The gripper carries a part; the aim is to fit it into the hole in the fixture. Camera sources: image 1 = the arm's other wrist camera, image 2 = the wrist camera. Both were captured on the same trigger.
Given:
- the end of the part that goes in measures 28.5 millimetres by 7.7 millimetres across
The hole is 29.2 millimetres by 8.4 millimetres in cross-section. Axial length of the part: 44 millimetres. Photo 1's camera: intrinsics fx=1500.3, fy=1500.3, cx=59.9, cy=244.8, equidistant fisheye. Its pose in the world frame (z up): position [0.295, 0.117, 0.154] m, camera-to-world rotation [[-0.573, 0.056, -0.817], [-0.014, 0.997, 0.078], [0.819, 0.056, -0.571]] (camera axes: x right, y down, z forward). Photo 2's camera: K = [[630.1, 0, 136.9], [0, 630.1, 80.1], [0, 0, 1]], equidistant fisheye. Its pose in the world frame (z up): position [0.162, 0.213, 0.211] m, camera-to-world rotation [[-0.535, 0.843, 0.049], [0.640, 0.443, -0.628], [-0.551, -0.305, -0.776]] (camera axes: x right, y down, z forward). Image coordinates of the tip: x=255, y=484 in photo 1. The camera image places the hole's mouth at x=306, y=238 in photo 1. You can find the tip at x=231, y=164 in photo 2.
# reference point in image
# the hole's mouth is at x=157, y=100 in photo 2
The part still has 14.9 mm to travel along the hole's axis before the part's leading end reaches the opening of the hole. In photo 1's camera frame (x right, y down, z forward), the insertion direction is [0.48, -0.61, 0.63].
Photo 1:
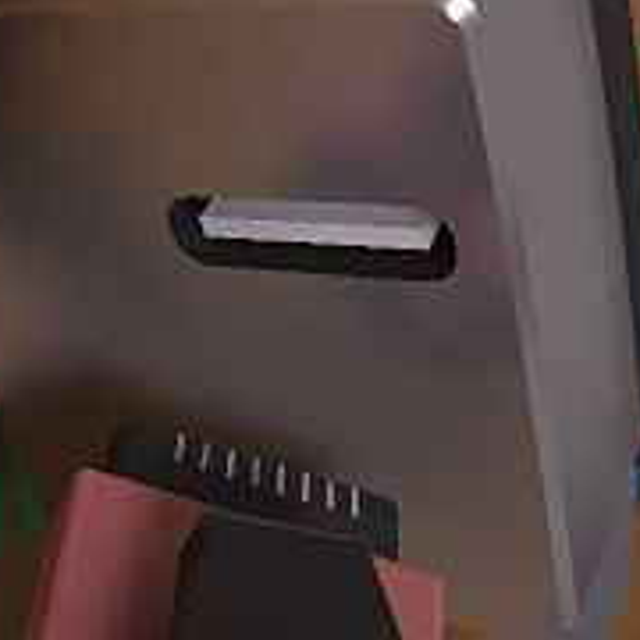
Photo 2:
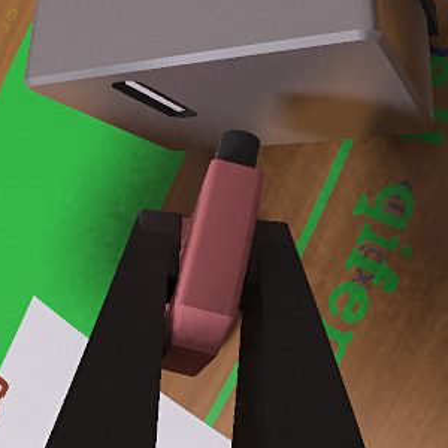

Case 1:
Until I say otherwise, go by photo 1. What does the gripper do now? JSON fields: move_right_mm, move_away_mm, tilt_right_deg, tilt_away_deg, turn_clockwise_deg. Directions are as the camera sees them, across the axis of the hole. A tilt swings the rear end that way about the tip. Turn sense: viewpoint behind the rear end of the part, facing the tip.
{"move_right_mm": -7.5, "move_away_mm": -16.6, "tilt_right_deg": -17, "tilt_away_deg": 12, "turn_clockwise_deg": -34}
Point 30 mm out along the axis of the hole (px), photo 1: x=163, y=467
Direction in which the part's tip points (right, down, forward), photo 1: [0.17, -0.60, 0.79]
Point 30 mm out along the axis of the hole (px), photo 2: x=146, y=231
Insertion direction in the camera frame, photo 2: [0.08, -0.95, 0.31]
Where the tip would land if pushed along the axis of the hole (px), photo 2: x=234, y=97
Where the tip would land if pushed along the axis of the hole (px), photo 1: x=314, y=379

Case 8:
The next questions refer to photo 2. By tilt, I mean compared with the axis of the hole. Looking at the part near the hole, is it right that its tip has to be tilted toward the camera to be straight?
Yes

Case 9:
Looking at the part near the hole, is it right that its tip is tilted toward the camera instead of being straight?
No
